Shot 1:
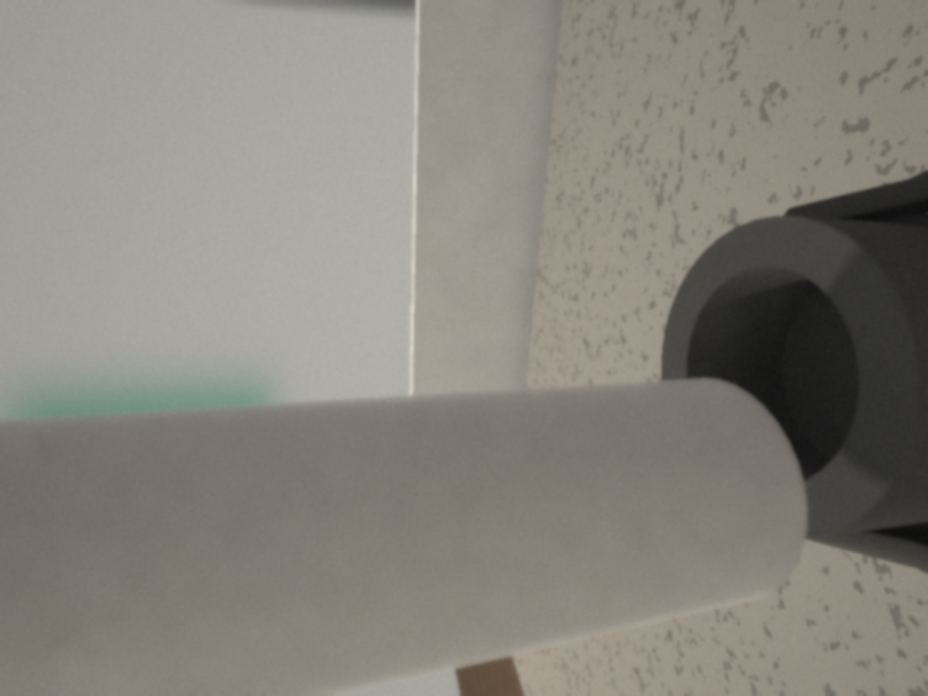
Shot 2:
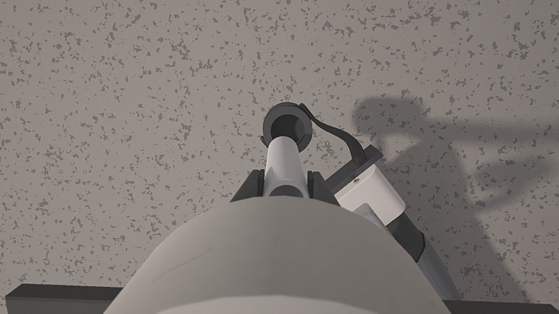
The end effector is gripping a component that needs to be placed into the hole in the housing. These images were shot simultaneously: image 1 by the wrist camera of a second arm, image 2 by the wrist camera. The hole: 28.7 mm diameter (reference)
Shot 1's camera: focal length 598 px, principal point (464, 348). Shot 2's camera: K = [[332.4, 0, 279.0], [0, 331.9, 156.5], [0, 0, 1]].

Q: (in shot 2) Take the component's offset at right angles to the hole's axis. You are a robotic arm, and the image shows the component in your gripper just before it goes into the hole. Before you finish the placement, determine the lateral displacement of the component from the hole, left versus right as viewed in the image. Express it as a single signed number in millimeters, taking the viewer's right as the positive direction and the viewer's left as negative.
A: -4.0 mm

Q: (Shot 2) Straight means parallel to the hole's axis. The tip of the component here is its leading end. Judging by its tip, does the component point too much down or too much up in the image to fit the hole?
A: up

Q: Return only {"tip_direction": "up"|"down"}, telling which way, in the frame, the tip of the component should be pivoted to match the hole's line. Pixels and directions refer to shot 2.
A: {"tip_direction": "down"}

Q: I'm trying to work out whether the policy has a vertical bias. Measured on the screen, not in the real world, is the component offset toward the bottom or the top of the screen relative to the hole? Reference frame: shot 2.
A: Bottom

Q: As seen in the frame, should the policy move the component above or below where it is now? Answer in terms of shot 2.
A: Above

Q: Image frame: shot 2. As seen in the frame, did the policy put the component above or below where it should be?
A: Below
